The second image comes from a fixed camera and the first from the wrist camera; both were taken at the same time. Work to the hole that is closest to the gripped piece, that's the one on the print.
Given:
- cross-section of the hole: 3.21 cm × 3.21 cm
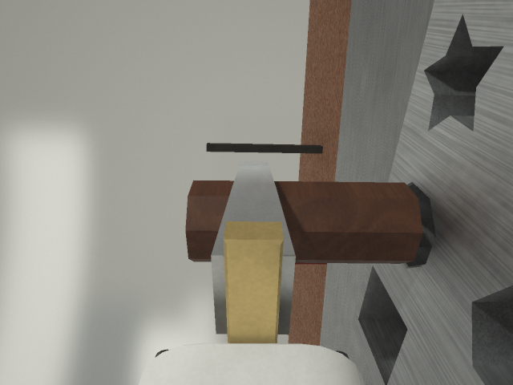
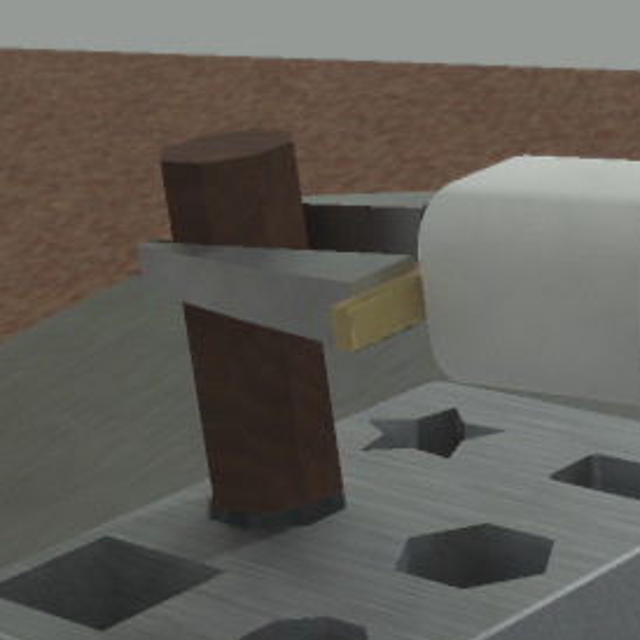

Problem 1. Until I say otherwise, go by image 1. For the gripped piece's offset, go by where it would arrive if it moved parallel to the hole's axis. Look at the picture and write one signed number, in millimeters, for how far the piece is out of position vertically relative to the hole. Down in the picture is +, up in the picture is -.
-0.8 mm
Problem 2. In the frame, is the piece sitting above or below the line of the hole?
Above
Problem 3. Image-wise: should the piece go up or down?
Down
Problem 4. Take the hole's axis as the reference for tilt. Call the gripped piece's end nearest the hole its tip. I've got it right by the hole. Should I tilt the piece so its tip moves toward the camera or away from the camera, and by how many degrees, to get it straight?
Tip away from the camera, 4°
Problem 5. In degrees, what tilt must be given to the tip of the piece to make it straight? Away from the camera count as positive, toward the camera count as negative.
+4°
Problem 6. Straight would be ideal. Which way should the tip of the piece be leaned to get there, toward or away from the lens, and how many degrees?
Away from the lens, 4°
